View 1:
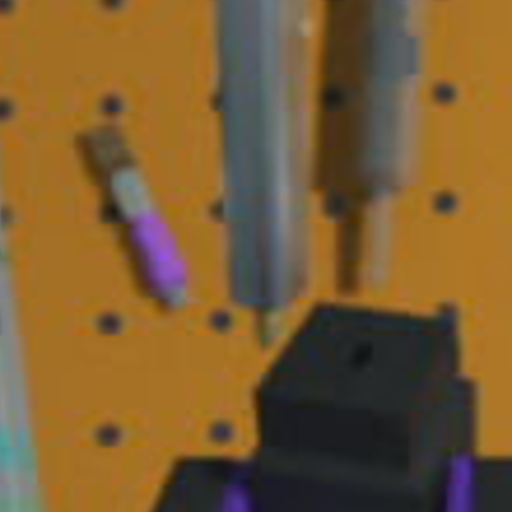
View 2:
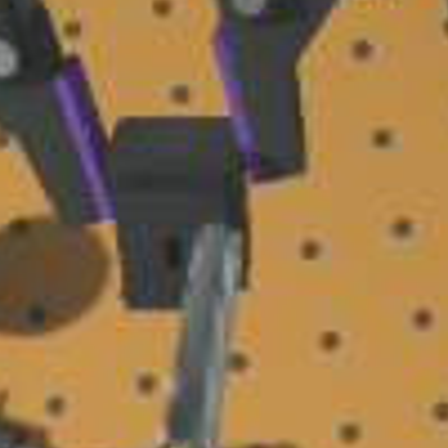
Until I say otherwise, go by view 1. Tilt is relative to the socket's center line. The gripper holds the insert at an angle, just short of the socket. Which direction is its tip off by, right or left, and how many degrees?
Left, 4 degrees
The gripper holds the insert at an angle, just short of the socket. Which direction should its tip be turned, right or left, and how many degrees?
Right, 4 degrees
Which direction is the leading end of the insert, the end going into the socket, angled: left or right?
left
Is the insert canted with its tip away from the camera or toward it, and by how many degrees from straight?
Tip toward the camera, 4°
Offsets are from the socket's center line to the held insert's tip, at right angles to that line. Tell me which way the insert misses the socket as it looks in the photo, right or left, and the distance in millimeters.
Left, 8.5 millimeters
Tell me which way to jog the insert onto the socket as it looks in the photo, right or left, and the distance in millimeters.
Right, 8.5 millimeters
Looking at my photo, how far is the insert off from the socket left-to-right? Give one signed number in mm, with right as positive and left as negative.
-8.5 mm
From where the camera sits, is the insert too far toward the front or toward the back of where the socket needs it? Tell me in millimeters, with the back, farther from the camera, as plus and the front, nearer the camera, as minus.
-1.7 mm
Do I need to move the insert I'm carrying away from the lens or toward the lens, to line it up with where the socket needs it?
I need to move it away from the lens.
